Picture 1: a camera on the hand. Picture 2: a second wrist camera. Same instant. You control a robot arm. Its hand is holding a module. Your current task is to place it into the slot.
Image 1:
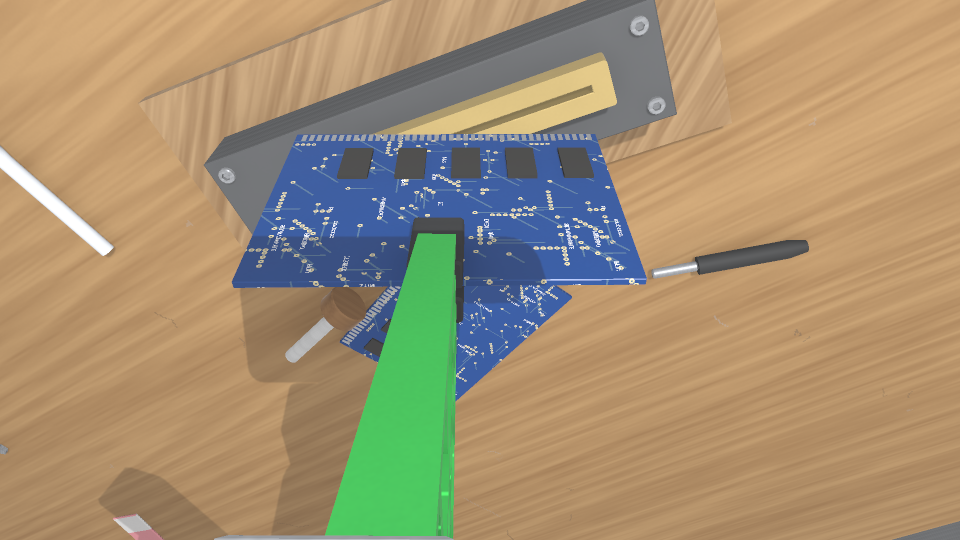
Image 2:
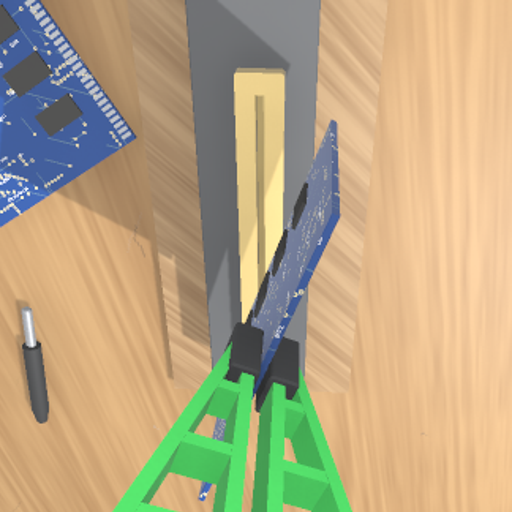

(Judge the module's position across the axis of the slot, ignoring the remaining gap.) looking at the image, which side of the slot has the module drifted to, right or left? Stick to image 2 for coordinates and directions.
right

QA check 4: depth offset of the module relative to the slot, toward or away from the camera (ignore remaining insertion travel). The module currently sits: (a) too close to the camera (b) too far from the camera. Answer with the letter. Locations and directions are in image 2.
a

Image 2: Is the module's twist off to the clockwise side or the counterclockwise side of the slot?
clockwise

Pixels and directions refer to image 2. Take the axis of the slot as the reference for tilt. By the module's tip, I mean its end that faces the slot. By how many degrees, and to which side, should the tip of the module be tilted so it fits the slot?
2° to the left

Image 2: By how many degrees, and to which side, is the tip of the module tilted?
2° to the right

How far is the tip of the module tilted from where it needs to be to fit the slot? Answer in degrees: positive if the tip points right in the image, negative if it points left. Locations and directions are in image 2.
+2°
